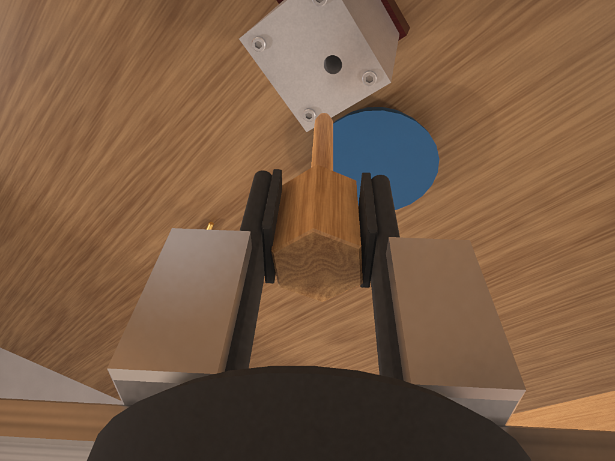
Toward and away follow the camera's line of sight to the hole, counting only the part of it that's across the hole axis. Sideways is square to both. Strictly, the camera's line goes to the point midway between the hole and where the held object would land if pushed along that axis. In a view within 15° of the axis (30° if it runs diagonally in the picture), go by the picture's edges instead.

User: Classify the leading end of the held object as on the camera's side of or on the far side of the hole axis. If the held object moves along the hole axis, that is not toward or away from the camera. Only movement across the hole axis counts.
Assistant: Far side
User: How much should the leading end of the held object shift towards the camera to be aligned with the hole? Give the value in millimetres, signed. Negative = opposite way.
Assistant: 11.4
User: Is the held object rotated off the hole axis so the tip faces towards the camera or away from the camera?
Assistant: Away
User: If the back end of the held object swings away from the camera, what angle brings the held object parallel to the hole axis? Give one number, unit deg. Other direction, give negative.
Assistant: 4
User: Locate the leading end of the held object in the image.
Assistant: (323, 118)
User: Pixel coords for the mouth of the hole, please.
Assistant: (332, 64)
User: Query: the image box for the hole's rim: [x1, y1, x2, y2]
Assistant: [323, 55, 342, 74]
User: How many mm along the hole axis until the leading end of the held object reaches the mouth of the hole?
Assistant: 17.9 mm
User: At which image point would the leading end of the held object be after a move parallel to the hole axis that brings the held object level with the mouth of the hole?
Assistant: (332, 98)
